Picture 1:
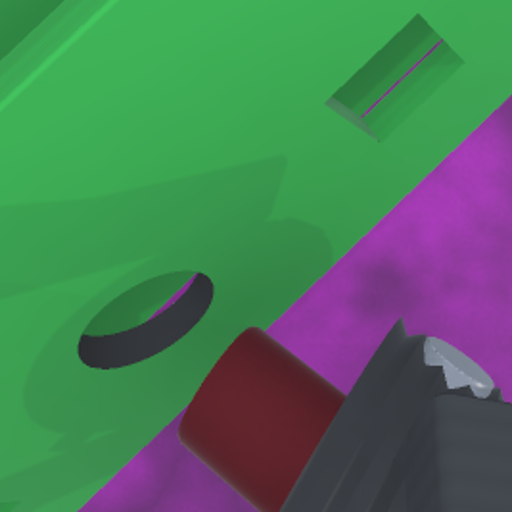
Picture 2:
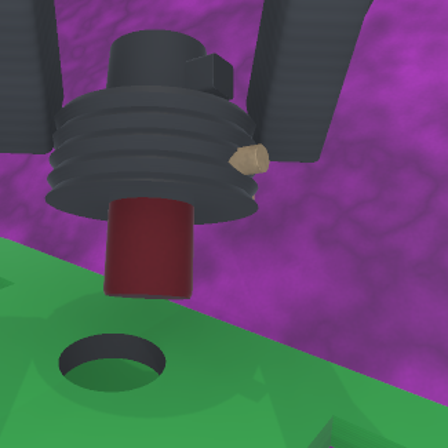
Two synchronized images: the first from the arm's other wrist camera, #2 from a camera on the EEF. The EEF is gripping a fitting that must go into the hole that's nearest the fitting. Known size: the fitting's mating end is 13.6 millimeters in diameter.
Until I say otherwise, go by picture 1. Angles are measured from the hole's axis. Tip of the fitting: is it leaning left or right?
Left.

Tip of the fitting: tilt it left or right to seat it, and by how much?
Right by 25°

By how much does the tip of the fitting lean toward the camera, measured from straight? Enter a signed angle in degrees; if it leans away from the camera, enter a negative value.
11°

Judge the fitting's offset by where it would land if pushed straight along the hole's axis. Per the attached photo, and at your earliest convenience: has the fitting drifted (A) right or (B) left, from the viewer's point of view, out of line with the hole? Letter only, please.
A

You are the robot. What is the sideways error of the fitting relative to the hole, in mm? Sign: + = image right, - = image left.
+4.2 mm

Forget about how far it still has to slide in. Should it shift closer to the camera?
Yes

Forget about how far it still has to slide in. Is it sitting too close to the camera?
No

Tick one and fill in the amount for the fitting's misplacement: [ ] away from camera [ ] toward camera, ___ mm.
Away from camera, 6.7 mm
